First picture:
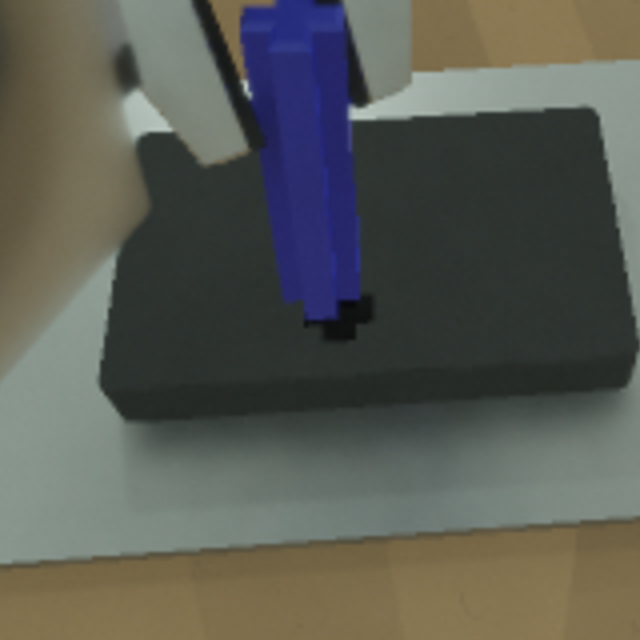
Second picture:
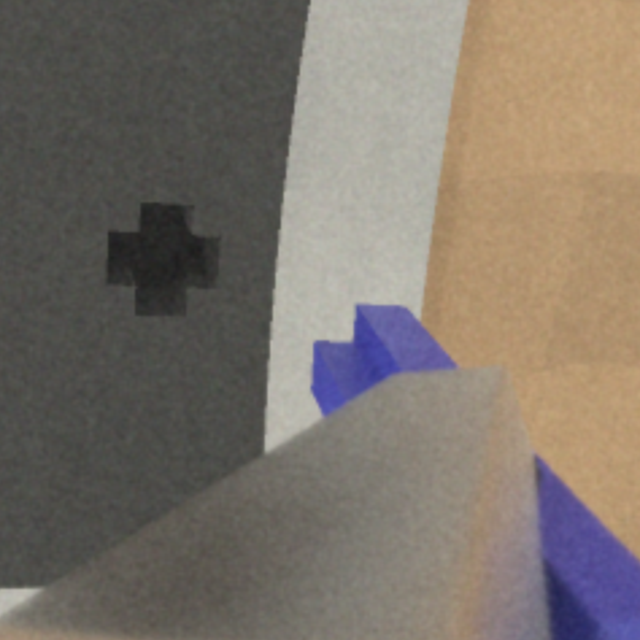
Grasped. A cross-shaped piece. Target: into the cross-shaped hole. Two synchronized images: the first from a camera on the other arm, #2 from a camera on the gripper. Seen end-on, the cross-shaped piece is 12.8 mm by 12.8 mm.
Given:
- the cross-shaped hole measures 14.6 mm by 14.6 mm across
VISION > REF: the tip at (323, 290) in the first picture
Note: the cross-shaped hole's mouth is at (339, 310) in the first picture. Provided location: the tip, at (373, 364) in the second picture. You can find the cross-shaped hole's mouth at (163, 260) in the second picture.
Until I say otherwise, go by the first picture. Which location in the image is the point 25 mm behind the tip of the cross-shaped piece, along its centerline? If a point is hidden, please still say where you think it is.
(311, 190)
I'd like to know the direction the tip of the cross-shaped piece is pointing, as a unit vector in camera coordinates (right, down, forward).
[-0.05, 0.64, 0.77]
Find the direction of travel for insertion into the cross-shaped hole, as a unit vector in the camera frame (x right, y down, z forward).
[0.01, 0.55, 0.84]
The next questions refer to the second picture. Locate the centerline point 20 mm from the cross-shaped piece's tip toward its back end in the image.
(428, 446)
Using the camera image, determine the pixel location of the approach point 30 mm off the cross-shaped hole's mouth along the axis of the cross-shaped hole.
(201, 358)
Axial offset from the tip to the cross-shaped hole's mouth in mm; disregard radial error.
36 mm
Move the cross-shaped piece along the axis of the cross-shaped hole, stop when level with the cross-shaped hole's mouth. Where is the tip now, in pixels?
(288, 252)
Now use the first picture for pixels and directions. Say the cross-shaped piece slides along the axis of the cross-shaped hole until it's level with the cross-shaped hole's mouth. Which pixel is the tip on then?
(347, 381)
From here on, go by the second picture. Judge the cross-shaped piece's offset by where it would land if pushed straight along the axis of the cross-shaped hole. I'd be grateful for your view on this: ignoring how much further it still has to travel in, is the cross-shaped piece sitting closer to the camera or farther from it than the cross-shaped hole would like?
farther
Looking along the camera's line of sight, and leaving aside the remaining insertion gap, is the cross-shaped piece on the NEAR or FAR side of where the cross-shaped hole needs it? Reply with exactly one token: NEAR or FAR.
FAR
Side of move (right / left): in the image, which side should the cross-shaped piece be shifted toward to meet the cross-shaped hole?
Left
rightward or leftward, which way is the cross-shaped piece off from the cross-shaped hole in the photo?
rightward
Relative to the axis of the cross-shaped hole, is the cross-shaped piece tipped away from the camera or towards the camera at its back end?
Towards
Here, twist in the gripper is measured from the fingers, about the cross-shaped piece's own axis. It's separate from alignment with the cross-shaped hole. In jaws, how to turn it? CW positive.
-23.9°
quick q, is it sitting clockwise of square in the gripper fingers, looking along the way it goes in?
yes
